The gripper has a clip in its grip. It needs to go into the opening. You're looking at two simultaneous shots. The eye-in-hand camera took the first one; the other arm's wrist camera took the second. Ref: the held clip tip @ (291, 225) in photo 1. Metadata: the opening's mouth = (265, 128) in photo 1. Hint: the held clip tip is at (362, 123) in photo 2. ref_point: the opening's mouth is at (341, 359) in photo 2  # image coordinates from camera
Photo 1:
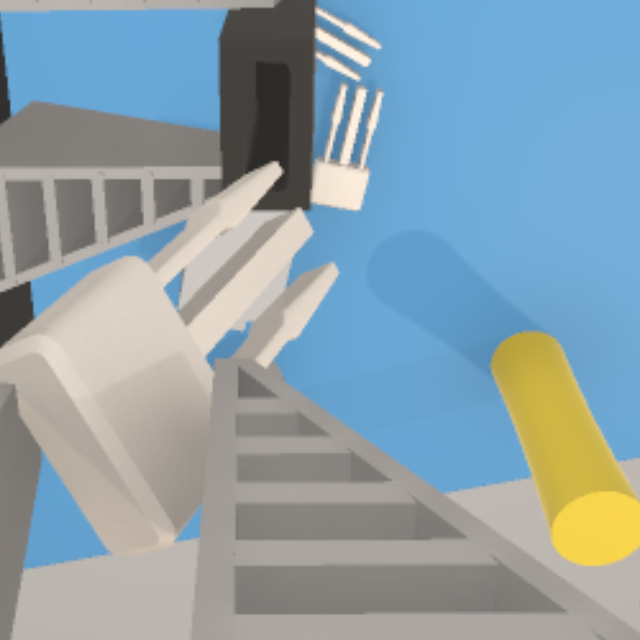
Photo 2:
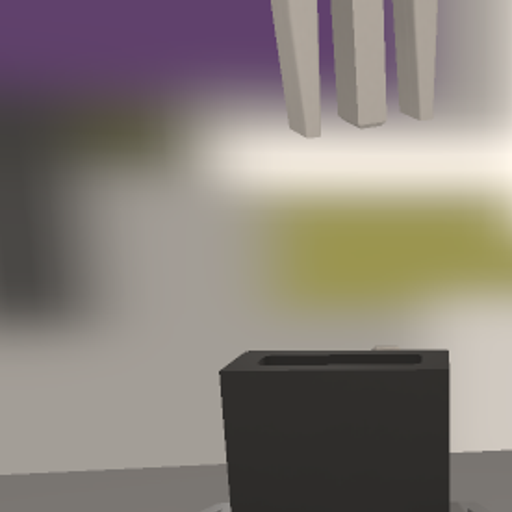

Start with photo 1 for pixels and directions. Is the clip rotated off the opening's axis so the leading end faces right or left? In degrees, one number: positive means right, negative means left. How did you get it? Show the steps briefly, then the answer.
Leading end at (291, 225)
30 mm back along its center line: (168, 357)
If it were straight, that would be at (279, 367)
The difference has a component of 112.2 px left
At about 11.35 px/mm, that's 112.2 / 11.35 = 9.9 mm
Its back end leans asin(9.9 / 30) = 19° that way, so its leading end points right
Final answer: 19

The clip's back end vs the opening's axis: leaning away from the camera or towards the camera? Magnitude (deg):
away, 3°

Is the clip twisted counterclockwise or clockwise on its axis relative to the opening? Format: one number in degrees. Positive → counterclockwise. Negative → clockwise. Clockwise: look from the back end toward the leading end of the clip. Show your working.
Across its leading end, its midline runs from (259, 168) to (322, 280)
Matched to the opening, that would run from (291, 163) to (291, 283)
So it's rolled about 32° counterclockwise
Final answer: 32

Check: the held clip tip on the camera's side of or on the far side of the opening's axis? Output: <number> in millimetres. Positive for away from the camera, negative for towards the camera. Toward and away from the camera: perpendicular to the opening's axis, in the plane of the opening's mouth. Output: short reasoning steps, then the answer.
Photo 1: leading end at (291, 225), opening at (265, 128)
Photo 2: leading end at (362, 123), opening at (341, 359)
Let g be the gap along the axis, d the offset away from photo 1's camera, and s the offset to the right in photo 1
s ≈ 4.4 mm
In photo 1 it looks 10.0 mm out along the axis: 0.34 g + 0.94 d - 0.04 s = 10.0
In photo 2 it looks 24.4 mm out along the axis: 0.98 g - 0.04 d + 0.17 s = 24.4
Solving: g = 24.2 mm, d = 2.1 mm
Final answer: 2.1

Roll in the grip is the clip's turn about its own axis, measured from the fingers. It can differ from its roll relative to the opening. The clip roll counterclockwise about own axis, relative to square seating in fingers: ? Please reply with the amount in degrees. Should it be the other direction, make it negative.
32
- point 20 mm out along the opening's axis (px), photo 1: (256, 187)
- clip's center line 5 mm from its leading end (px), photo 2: (359, 71)
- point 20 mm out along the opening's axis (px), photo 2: (333, 163)
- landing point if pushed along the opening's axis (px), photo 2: (369, 352)
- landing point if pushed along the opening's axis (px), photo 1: (297, 148)
